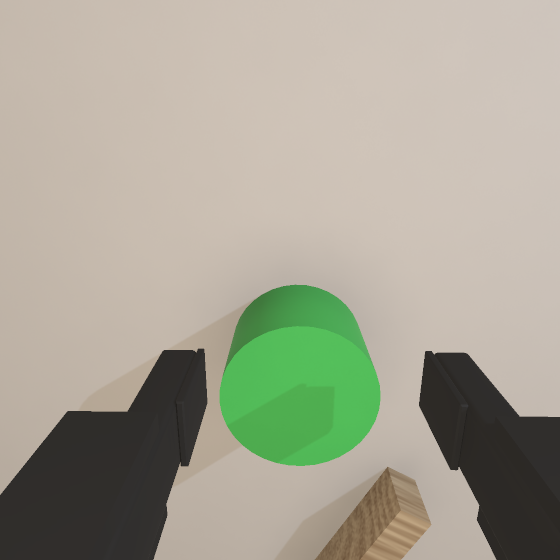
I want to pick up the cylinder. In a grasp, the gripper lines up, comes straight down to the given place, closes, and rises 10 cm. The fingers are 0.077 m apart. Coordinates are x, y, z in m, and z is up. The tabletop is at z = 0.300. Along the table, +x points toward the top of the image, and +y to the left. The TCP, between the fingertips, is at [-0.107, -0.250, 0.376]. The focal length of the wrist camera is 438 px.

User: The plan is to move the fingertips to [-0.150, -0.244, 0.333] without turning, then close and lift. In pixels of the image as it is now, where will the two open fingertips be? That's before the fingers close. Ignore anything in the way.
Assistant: [216, 407] and [376, 409]

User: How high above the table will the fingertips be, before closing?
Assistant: 0.033 m

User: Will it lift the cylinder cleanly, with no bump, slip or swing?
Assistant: Yes

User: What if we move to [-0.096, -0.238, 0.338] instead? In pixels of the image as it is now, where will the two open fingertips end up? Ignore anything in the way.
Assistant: [194, 308] and [371, 310]

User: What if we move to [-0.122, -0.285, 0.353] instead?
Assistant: [302, 379] and [487, 381]

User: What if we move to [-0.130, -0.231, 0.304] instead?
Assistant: [198, 343] and [343, 345]
